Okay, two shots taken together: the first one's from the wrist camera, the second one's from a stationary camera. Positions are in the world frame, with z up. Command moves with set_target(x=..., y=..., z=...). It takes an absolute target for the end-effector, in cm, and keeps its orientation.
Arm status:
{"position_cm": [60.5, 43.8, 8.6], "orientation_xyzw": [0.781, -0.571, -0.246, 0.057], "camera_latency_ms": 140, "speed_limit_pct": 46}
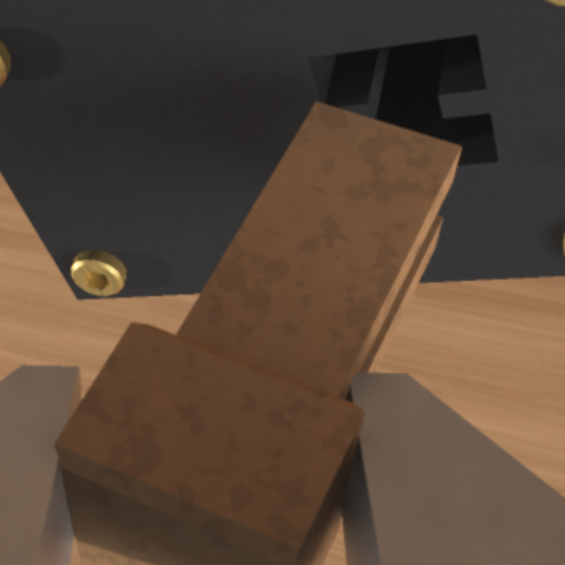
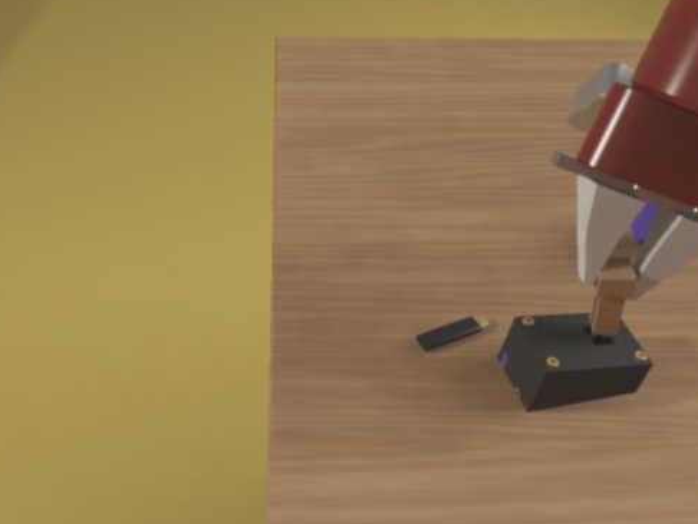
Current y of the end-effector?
43.8
